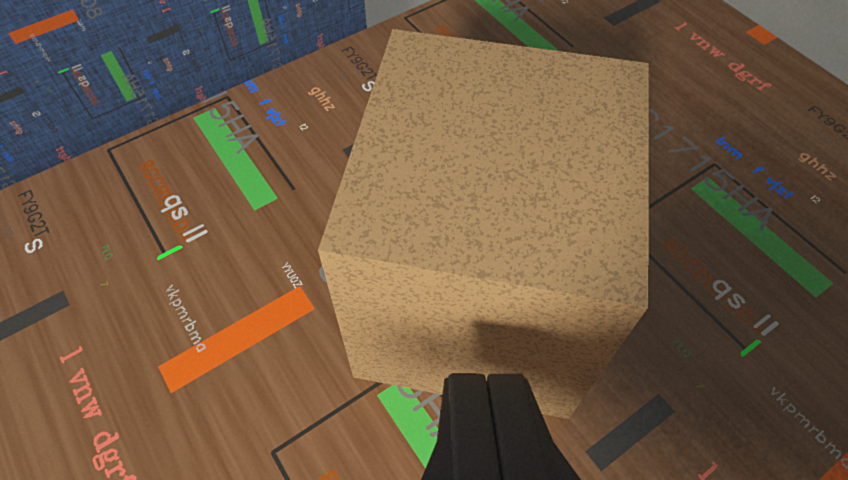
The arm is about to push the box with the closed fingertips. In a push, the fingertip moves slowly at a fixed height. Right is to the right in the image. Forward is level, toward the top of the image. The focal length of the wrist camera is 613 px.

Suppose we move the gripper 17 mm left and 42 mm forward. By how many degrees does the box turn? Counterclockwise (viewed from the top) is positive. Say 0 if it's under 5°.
-14

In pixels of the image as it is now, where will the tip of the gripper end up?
[413, 261]
